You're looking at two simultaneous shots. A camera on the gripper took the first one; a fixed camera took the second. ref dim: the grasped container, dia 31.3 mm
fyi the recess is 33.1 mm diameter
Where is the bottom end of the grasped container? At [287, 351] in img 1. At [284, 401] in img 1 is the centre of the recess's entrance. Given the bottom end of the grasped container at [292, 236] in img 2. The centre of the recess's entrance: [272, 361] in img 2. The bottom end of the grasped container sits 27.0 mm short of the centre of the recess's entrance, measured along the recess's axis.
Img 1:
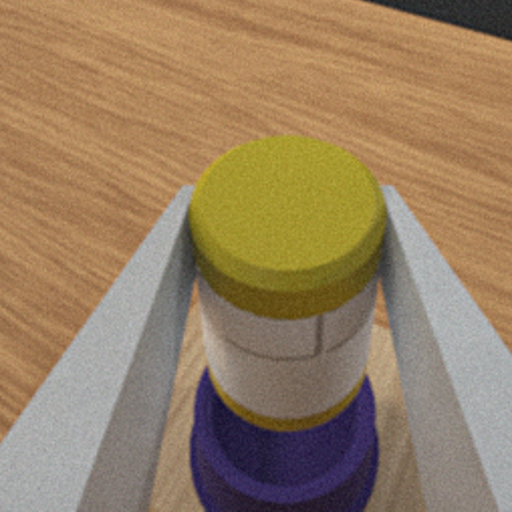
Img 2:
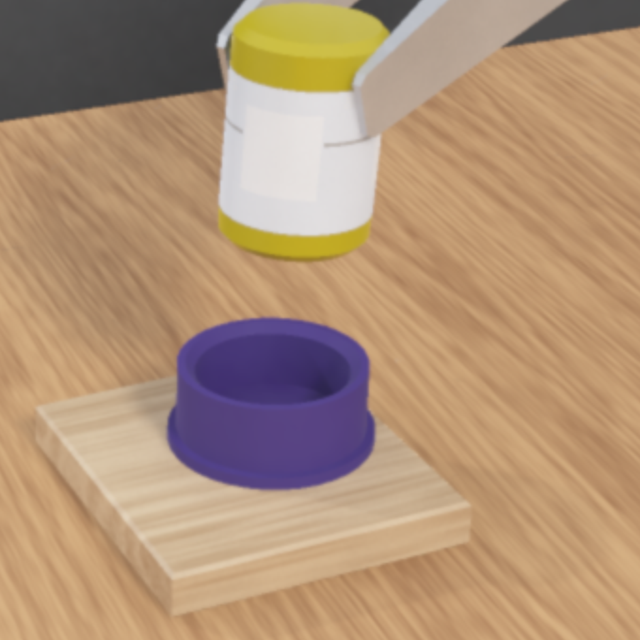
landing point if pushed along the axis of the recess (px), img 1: [286, 428]
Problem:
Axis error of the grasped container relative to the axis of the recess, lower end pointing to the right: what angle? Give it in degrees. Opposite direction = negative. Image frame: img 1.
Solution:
1
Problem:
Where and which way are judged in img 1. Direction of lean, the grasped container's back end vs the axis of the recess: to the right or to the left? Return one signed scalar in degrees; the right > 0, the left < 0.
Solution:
-1
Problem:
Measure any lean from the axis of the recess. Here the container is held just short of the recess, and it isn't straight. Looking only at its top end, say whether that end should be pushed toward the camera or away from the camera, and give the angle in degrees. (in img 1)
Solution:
Away from the camera, 4°
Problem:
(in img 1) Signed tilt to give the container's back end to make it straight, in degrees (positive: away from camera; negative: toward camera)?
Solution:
+4°
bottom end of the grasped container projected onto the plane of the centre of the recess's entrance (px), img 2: [288, 351]
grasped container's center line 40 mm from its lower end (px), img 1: [287, 216]
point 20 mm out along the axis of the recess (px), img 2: [275, 276]
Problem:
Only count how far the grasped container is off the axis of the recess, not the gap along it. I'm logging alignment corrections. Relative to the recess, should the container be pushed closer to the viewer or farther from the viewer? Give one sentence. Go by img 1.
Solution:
It should be pushed farther from the viewer.
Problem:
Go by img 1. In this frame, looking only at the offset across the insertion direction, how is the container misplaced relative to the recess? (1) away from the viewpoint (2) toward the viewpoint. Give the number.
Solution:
2
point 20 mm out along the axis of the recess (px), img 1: [285, 346]
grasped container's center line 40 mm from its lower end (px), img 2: [310, 48]
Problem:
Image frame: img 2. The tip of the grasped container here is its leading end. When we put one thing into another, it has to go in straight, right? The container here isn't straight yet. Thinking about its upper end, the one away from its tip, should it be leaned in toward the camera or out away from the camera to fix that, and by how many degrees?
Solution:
In toward the camera, 3 degrees.
